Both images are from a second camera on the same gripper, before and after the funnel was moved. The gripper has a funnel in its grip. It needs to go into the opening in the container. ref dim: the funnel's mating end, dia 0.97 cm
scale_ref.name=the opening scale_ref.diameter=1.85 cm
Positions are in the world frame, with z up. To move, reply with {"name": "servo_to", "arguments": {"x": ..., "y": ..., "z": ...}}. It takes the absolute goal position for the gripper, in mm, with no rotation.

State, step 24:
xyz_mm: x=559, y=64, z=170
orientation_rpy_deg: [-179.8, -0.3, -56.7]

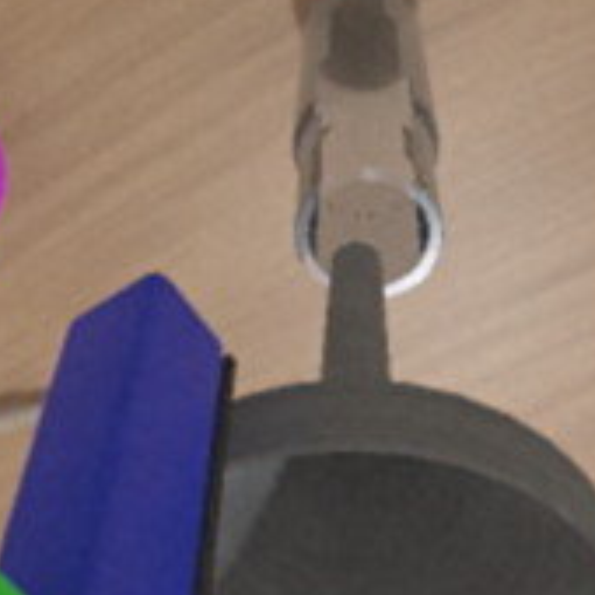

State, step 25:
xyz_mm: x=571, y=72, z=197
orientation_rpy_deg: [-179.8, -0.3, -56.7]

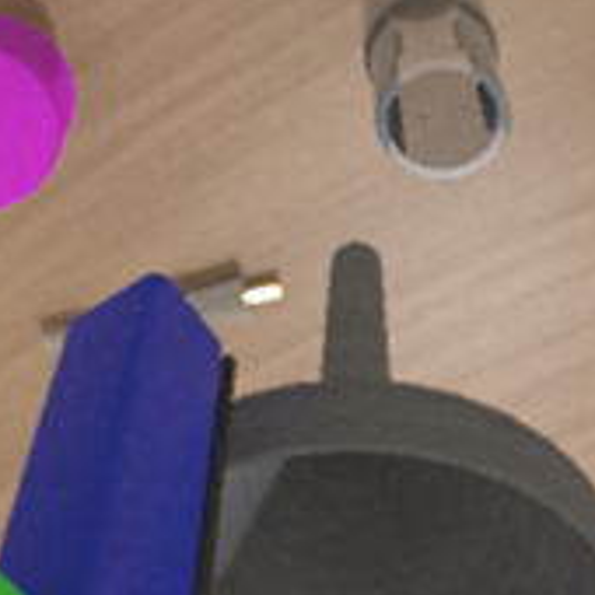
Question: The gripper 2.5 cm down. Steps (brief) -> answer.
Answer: Now at x=571, y=72, z=197
Move by x=0, y=0, z=-25
x: 571 + 0 = 571
y: 72 + 0 = 72
z: 197 - 25 = 172
=> {"name": "servo_to", "arguments": {"x": 571, "y": 72, "z": 172}}
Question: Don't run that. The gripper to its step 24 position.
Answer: {"name": "servo_to", "arguments": {"x": 559, "y": 64, "z": 170}}
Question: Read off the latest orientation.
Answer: [-179.8, -0.3, -56.7]
